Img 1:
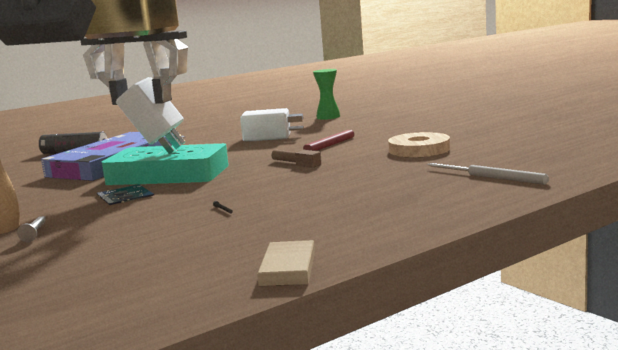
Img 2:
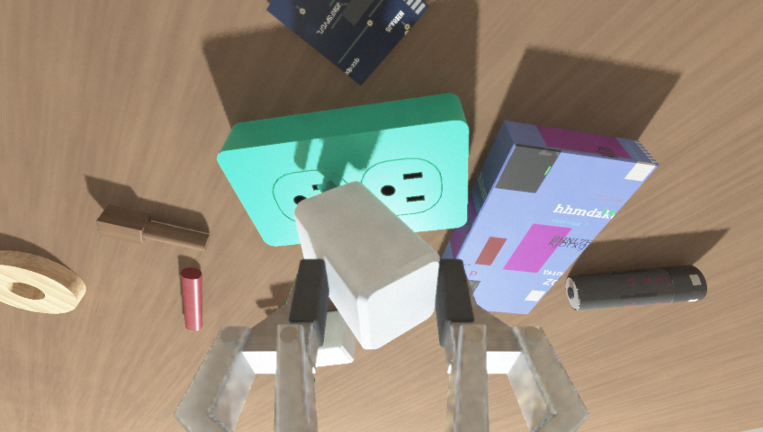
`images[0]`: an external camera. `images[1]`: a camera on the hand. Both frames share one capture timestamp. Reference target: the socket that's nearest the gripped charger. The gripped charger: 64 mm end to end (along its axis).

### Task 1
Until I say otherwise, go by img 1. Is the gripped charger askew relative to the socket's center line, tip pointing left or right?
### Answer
right
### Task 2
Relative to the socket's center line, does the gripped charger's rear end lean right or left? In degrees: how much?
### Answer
left, 30.9 degrees
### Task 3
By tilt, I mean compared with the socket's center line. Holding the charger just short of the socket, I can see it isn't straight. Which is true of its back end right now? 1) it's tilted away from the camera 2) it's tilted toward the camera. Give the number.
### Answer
1
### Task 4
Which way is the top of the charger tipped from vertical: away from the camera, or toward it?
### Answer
away
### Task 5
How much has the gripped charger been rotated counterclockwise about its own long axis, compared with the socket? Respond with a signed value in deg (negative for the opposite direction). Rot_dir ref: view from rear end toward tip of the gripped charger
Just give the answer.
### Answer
-8.7
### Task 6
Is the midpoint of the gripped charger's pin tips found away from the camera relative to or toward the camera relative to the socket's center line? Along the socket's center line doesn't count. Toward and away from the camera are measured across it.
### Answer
toward
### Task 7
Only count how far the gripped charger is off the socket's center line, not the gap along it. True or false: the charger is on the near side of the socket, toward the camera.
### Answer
True
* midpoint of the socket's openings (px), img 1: (183, 151)
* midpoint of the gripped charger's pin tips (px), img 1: (179, 147)
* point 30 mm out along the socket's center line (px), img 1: (179, 117)
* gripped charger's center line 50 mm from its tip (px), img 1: (142, 101)
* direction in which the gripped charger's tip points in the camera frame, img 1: [0.61, 0.78, 0.11]
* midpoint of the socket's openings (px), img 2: (313, 199)
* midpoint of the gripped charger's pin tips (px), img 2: (314, 200)
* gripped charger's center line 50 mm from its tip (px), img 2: (379, 278)
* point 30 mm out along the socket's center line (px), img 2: (303, 254)
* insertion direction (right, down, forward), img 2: [0.00, -0.71, 0.70]
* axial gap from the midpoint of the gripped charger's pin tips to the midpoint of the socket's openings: 5.1 mm
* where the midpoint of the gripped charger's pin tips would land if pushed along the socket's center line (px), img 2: (316, 192)
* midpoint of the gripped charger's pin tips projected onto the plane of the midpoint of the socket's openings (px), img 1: (180, 152)
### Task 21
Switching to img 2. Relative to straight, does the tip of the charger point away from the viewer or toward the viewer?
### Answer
away
